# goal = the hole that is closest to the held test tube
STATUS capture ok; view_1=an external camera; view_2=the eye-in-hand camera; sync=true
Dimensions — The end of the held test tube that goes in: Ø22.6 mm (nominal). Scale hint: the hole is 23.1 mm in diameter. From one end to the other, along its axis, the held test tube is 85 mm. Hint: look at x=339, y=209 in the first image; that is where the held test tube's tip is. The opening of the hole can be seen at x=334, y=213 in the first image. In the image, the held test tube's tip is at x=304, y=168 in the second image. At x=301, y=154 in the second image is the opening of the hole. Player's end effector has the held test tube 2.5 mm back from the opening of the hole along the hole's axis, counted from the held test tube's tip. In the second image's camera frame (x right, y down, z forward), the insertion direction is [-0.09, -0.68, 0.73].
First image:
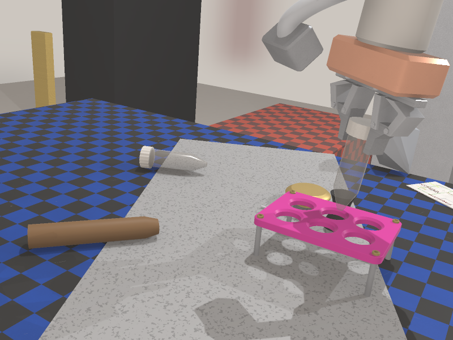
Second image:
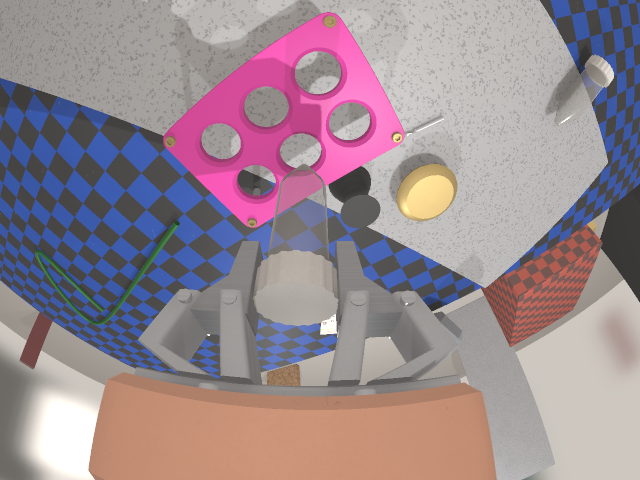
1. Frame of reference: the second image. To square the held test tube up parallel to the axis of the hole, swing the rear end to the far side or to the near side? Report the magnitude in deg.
near side, 3 degrees
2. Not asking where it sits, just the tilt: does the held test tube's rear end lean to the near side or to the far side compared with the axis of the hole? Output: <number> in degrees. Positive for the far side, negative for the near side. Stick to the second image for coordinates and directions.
3
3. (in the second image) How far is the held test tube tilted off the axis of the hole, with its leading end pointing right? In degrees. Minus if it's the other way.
5
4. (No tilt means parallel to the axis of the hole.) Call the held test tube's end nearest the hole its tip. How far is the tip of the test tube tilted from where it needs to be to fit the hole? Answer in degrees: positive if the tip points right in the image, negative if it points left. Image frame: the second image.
+5°
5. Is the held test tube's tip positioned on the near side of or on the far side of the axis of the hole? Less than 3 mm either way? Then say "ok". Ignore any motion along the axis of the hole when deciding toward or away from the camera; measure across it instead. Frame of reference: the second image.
far side
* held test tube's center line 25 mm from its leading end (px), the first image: x=347, y=184
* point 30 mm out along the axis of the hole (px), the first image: x=339, y=182
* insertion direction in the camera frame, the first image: [-0.07, 0.94, 0.34]
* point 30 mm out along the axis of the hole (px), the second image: x=303, y=181
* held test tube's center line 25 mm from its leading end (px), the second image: x=302, y=195
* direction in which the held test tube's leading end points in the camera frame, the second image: [0.00, -0.72, 0.69]
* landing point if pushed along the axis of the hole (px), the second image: x=303, y=166
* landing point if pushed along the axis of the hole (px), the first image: x=339, y=211
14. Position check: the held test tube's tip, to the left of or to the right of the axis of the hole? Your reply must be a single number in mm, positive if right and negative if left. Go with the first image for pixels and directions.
4
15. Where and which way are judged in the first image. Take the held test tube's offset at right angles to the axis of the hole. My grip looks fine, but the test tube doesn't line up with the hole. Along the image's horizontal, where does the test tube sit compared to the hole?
To the right of it.
